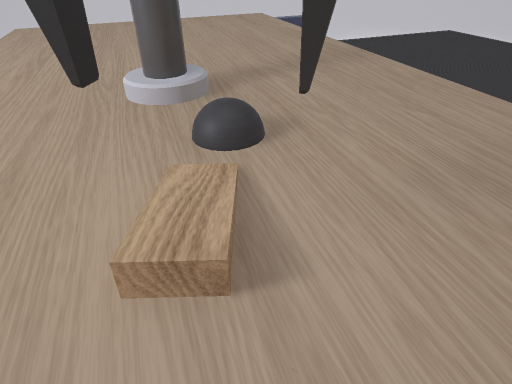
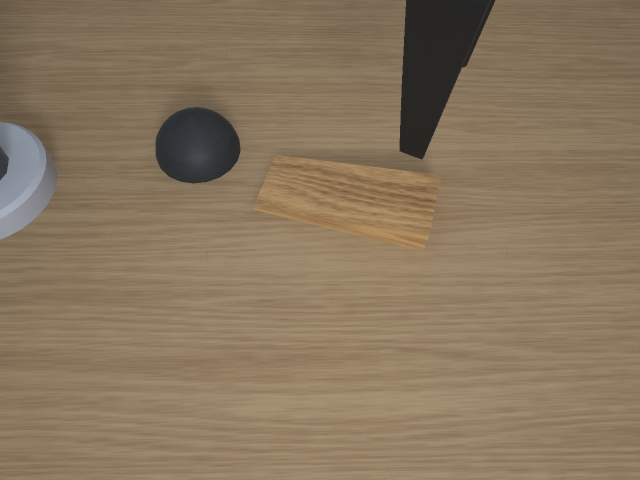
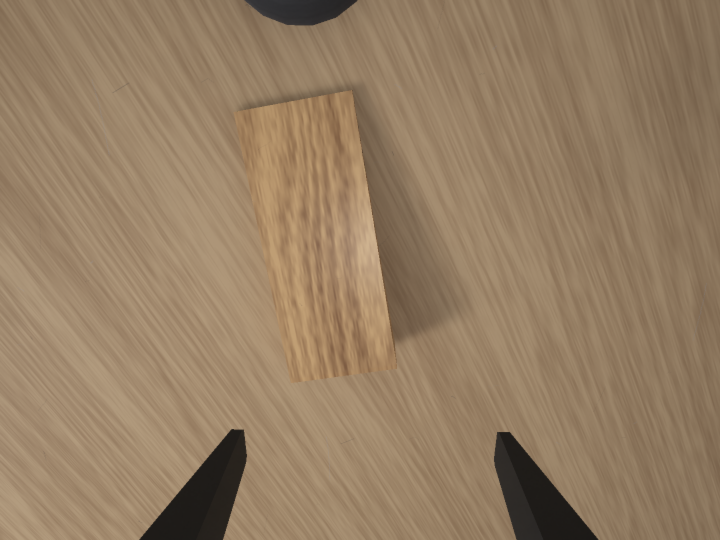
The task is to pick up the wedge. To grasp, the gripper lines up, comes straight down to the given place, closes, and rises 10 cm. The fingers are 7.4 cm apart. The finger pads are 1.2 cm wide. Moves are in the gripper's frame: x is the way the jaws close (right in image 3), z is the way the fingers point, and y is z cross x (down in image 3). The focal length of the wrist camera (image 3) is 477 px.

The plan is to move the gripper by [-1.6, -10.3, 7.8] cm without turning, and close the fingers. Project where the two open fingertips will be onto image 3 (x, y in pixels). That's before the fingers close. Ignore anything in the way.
[229, 75] and [428, 74]

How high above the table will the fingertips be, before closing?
0.8 cm

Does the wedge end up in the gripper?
No

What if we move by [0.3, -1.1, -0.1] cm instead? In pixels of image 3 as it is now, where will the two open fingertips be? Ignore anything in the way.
[250, 415] and [510, 418]

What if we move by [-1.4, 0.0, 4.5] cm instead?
[237, 361] and [429, 362]

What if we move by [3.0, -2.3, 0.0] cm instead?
[344, 377] and [612, 379]

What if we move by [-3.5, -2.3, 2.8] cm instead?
[156, 327] and [376, 328]

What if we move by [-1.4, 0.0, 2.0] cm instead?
[219, 401] and [439, 403]

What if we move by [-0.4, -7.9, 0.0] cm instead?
[196, 174] and [509, 174]

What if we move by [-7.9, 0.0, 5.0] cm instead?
[79, 354] and [263, 355]
